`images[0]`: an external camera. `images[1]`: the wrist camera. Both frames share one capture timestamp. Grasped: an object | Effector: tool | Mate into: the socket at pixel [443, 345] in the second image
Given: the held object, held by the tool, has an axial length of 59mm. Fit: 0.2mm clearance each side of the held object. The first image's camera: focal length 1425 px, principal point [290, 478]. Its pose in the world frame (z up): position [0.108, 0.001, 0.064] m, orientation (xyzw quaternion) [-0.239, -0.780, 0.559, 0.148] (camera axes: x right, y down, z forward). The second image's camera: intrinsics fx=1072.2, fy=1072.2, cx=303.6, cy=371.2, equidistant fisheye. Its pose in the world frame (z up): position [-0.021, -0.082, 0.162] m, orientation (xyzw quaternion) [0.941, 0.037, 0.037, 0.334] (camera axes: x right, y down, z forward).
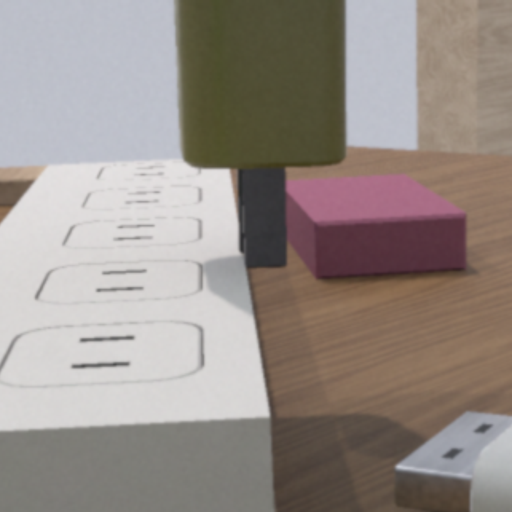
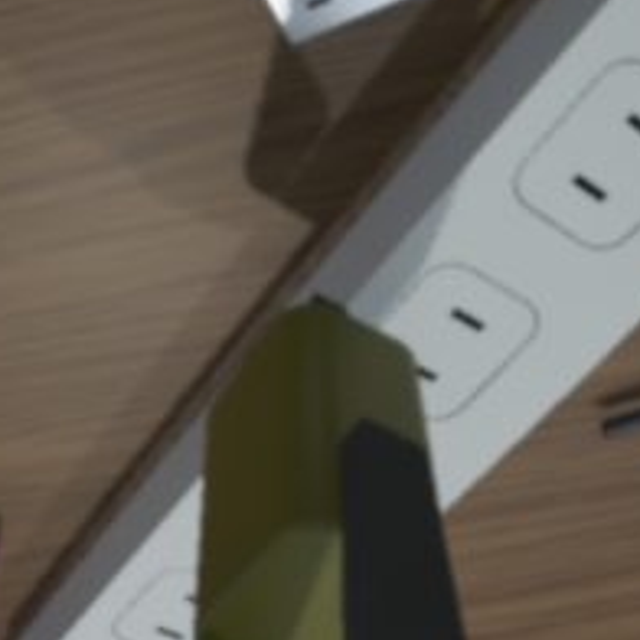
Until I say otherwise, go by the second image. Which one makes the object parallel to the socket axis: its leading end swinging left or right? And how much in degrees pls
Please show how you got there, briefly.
Leading end at [307, 330]
50 mm back along its center line: [317, 566]
If it were straight, that would be at [326, 567]
The difference has a component of 8.3 px left
At about 7.87 px/mm, that's 8.3 / 7.87 = 1.1 mm
Its back end leans asin(1.1 / 50) = 1° that way, so its leading end points right
=> 1° left
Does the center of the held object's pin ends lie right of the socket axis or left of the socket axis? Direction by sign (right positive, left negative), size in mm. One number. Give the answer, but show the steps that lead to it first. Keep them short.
Leading end at [307, 330], socket at [443, 345]
Gap along the axis ≈ 0.3 mm
Pushed straight in, it lands at [307, 329]
Its miss has a component of 132.1 px left
Scale that way ≈ 6.11 px/mm
Offset = 132.1 / 6.11 = 21.6 mm
=> -21.6
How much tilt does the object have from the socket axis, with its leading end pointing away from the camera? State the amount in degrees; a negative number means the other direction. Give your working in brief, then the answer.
If it were straight, the object would be seen about 37° from end-on
It's seen about 37° from end-on
Its back end leans 37 - 37 = 0°
=> 0
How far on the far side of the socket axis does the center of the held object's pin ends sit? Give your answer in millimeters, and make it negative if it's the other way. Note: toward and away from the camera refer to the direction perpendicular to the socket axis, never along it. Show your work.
The second image: leading end at [307, 330], socket at [443, 345]
The first image: leading end at [262, 260], socket at [122, 280]
Let g be the gap along the axis, d the offset away from the second image's camera, and s the offset to the right in the second image
s ≈ -21.6 mm
In the second image it looks -7.6 mm out along the axis: 0.63 g + 0.77 d + 0.07 s = -7.6
In the first image it looks 1.8 mm out along the axis: 0.98 g + 0.15 d - 0.12 s = 1.8
Solving: g = 0.5 mm, d = -8.3 mm
=> -8.3
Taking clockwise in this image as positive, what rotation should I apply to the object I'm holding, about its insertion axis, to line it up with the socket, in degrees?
+2°
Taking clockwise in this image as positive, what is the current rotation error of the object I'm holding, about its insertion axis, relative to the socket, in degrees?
-2°
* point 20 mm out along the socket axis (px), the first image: [111, 141]
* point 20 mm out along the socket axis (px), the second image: [462, 426]
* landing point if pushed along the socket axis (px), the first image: [262, 261]
